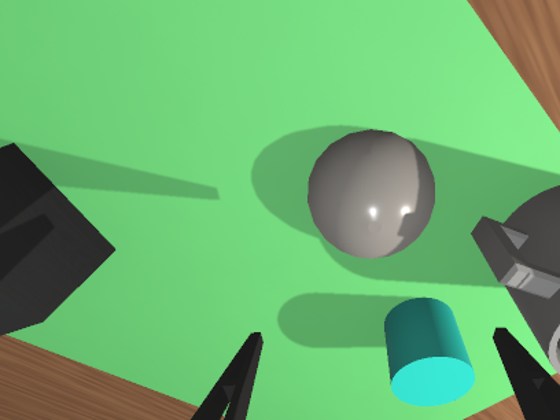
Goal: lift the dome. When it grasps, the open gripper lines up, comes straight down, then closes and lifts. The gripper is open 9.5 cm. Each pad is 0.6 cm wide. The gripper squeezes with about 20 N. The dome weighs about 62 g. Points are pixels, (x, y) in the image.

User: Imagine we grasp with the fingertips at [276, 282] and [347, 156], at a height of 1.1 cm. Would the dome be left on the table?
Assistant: Yes
